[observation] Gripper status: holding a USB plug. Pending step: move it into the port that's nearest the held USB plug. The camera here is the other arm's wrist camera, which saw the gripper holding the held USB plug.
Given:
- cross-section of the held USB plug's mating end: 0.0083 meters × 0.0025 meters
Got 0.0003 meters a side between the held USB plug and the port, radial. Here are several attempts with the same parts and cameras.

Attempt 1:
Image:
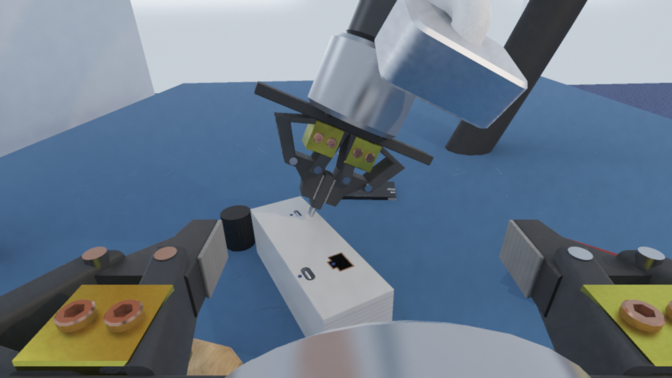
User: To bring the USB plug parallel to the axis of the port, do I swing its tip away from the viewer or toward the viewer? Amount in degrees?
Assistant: Away, 7°
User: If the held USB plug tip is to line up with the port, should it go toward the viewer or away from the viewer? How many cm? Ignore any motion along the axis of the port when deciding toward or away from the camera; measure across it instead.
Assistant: Away, 0.9 cm

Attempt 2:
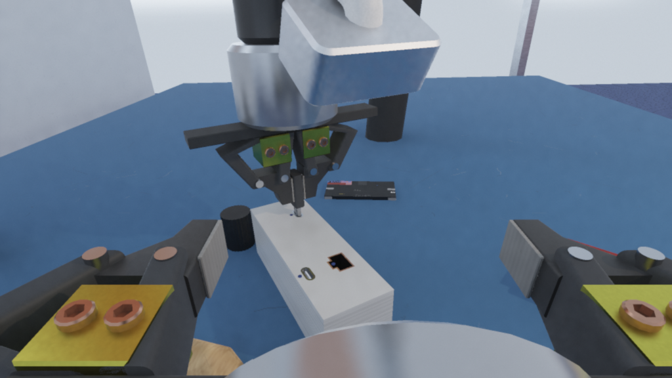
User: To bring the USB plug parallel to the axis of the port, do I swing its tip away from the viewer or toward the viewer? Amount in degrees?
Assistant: 0°
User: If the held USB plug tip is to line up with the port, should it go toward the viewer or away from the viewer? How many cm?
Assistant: 0.0 cm

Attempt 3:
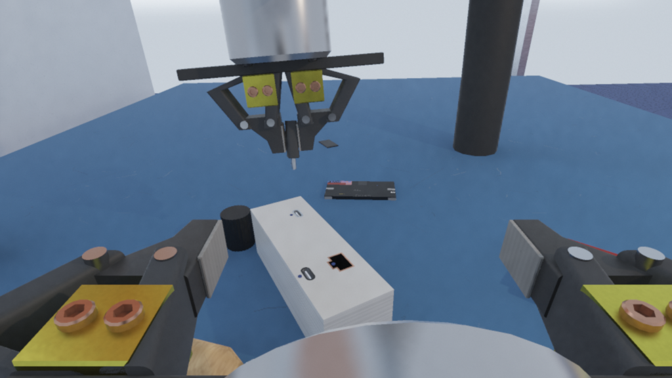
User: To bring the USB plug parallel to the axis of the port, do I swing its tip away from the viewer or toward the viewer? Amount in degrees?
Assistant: Away, 15°
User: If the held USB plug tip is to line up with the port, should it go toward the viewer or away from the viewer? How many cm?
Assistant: Toward, 0.3 cm

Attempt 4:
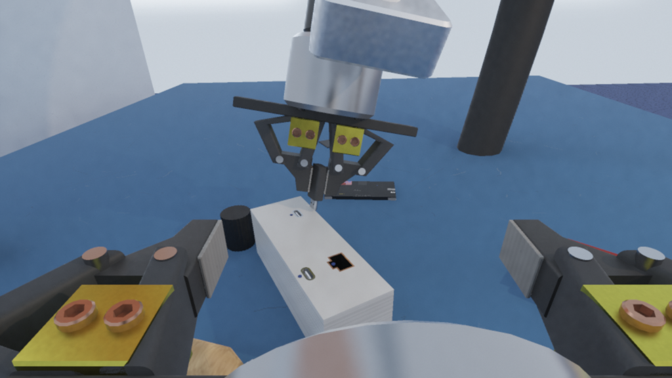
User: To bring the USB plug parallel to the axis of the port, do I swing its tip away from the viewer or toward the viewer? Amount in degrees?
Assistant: Away, 11°
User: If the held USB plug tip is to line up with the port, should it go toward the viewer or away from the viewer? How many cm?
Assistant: Toward, 0.3 cm

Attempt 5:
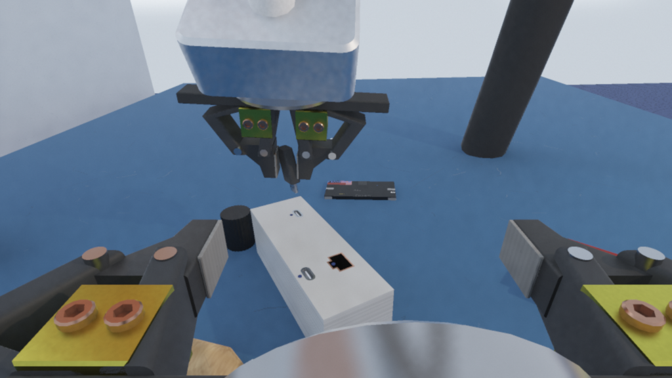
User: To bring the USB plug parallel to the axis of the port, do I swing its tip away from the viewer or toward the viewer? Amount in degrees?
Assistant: Away, 4°
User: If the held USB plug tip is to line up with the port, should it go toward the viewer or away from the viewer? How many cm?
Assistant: Toward, 0.2 cm

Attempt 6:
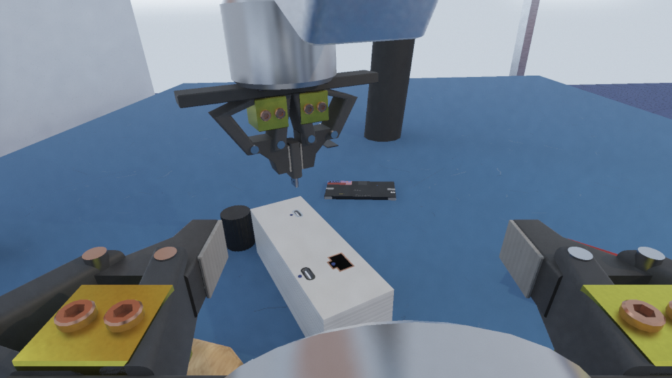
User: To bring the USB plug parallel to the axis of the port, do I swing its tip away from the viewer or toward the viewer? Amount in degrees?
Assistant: 0°
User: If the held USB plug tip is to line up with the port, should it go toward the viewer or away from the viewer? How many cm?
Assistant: 0.0 cm

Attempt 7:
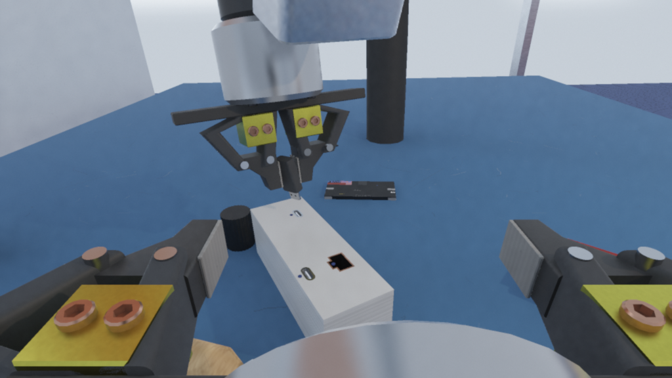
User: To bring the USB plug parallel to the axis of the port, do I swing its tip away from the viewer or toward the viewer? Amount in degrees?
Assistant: Toward, 4°
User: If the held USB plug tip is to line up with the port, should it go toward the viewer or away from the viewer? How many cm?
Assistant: Toward, 0.1 cm

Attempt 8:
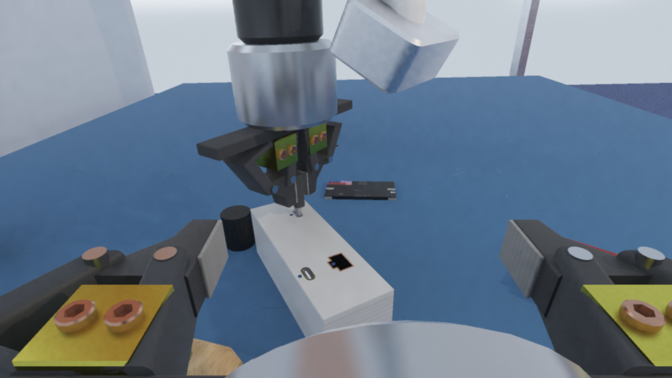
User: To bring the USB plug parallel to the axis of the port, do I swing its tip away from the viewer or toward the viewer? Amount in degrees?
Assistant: 0°
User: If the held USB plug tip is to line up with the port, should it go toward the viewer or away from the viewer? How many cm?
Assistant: 0.0 cm
